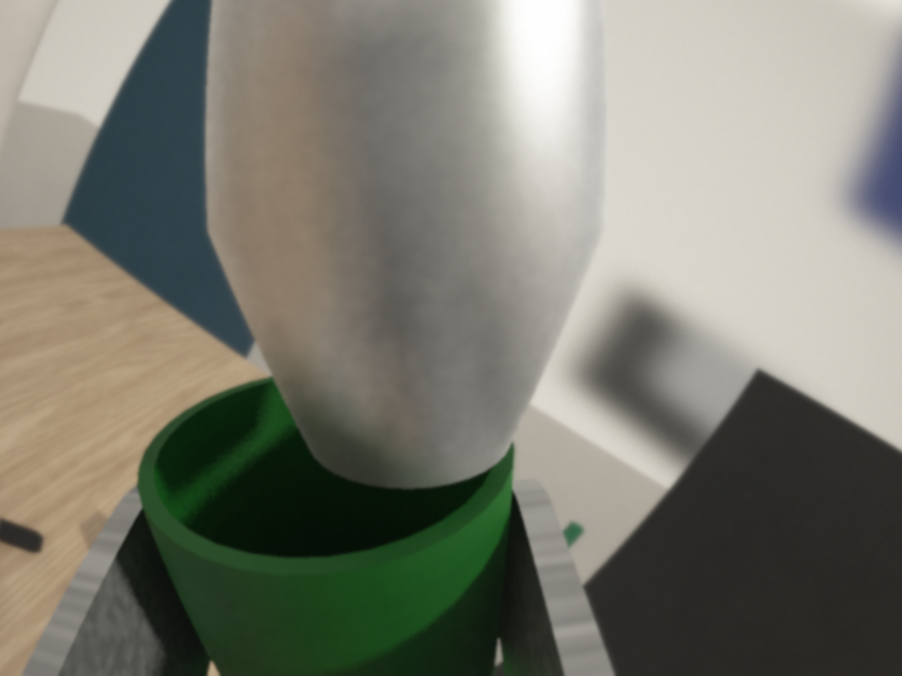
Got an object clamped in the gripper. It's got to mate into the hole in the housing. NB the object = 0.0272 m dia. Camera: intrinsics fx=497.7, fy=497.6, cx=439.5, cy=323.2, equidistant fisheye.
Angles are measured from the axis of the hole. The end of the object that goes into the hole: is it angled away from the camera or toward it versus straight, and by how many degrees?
Toward the camera, 3°
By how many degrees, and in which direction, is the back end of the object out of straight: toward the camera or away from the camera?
3°, away from the camera
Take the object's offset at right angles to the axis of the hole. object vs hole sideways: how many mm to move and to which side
7.2 mm, left
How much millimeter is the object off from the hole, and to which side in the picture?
7.2 mm to the right
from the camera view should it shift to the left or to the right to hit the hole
to the left
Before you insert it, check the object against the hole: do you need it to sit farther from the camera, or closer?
Farther
